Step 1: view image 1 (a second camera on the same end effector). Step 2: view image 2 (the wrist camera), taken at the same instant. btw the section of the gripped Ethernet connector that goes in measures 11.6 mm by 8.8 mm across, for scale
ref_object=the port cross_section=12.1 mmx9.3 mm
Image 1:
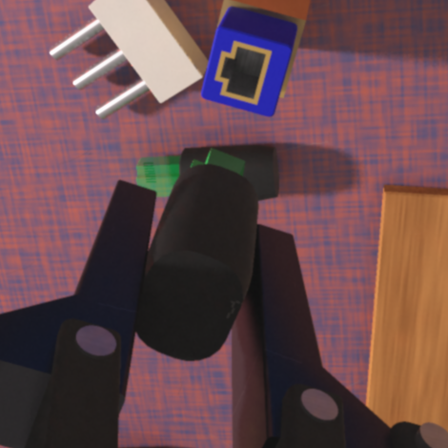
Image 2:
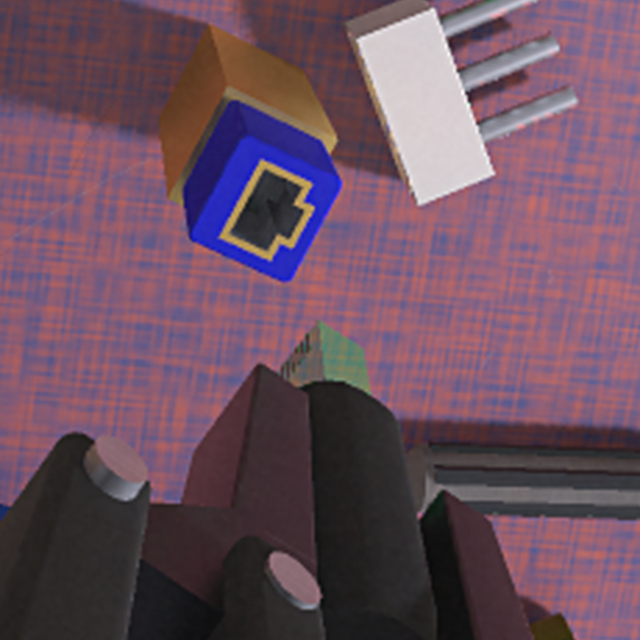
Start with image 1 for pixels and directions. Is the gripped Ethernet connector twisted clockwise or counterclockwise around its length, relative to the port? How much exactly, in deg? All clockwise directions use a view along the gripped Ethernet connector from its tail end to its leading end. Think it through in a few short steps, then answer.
Across its leading end, its midline runs from (194, 172) to (239, 190)
Matched to the port, that would run from (193, 175) to (240, 187)
So it's rolled about 7° clockwise
So: clockwise, 7 degrees
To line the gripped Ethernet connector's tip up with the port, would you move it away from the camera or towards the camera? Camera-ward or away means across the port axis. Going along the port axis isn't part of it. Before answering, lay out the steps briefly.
Image 1: leading end at (217, 181), port at (245, 73)
Image 2: leading end at (311, 368), port at (265, 210)
Let g be the gap along the axis, d the offset away from image 1's camera, and s the offset to the right in image 1
s ≈ 1.9 mm
In image 1 it looks 20.5 mm out along the axis: 0.36 g + 0.93 d - 0.01 s = 20.5
In image 2 it looks 19.0 mm out along the axis: 0.4 g - 0.61 d - 0.68 s = 19.0
Solving: g = 53.1 mm, d = 1.5 mm
So: towards
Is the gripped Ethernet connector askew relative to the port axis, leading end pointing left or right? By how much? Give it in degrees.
left, 2 degrees
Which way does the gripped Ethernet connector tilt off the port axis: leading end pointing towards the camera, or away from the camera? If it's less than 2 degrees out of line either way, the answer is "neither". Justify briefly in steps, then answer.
If it were straight, the gripped Ethernet connector would be seen about 29° from end-on
It's seen about 22° from end-on
Its tail end leans 29 - 22 = 7° towards the camera, so its leading end points away from the camera
So: away
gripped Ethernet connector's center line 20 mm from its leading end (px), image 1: (206, 226)
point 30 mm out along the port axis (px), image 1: (227, 122)
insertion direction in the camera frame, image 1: [0.14, -0.38, 0.91]
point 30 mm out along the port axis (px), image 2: (292, 296)
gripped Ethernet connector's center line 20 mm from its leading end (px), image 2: (323, 483)
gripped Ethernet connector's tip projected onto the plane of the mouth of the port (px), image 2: (260, 198)
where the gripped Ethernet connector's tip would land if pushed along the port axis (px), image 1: (251, 80)
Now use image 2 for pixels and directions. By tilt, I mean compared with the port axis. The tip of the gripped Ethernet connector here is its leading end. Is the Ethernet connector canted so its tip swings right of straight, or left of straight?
Right
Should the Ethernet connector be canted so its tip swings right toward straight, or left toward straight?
Left
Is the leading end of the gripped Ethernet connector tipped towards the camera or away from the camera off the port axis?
towards
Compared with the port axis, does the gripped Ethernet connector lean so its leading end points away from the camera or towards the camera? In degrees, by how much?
towards, 3 degrees
